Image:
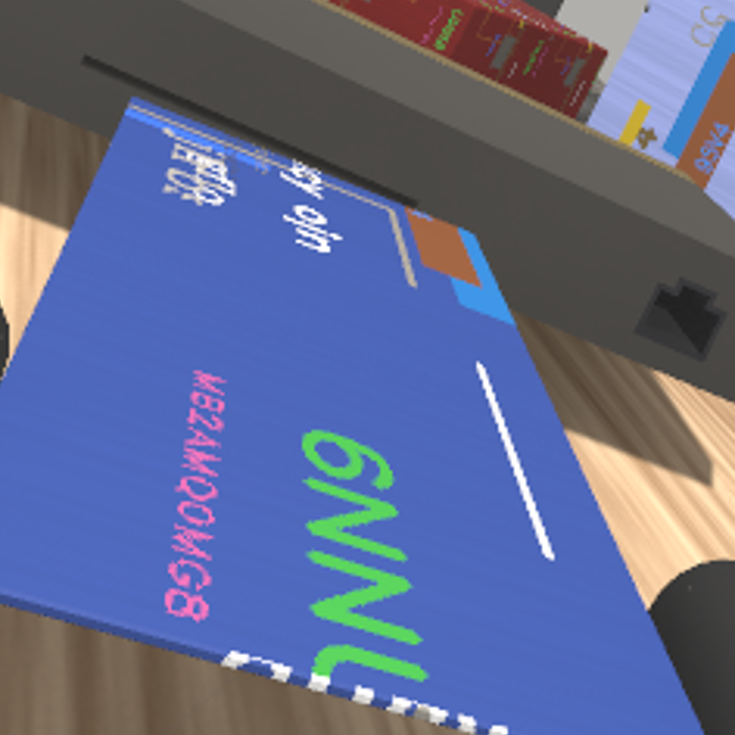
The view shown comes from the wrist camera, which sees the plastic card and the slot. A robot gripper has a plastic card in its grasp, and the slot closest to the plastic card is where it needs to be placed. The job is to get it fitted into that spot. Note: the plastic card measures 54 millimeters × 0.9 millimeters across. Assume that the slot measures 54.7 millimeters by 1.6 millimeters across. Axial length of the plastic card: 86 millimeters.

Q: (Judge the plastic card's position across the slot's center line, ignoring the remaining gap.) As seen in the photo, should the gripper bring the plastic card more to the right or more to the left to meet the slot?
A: It should bring it more to the left.

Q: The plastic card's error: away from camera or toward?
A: Away from the camera.

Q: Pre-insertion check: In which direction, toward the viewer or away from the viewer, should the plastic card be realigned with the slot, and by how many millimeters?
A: Toward the viewer, 3.6 mm
